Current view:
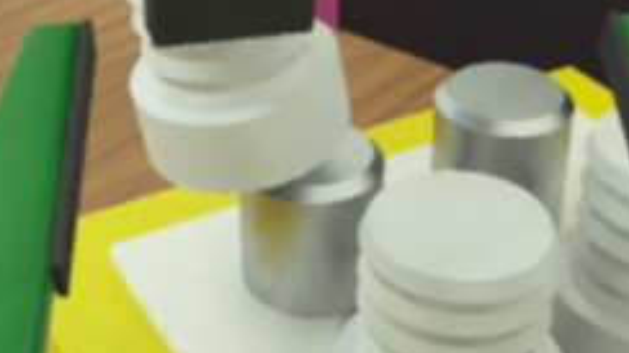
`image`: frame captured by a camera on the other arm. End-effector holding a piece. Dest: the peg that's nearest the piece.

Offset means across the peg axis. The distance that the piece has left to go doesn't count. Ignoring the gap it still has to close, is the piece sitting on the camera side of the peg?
Yes

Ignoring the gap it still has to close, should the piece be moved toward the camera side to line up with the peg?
No

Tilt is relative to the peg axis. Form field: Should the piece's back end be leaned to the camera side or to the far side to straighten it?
The back end should be leaned 3° to the far side.

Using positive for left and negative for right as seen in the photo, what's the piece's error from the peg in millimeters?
+10.4 mm

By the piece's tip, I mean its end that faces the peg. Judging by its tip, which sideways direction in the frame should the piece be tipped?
Left
